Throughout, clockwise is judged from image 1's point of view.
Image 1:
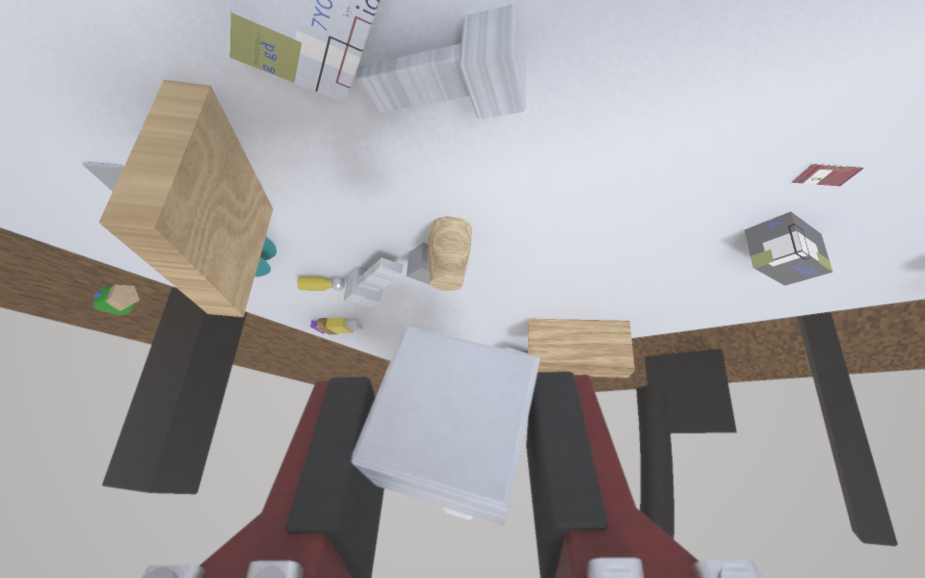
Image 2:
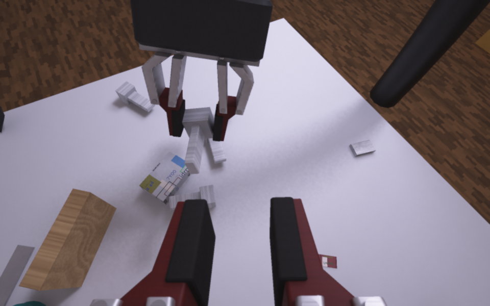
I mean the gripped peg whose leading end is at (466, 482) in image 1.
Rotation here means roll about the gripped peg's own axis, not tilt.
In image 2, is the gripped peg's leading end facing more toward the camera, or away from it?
toward

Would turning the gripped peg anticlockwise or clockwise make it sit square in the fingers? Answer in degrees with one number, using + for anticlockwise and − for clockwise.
16

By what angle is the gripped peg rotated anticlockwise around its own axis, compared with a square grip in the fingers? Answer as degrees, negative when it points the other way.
-16

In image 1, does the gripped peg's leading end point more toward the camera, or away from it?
away
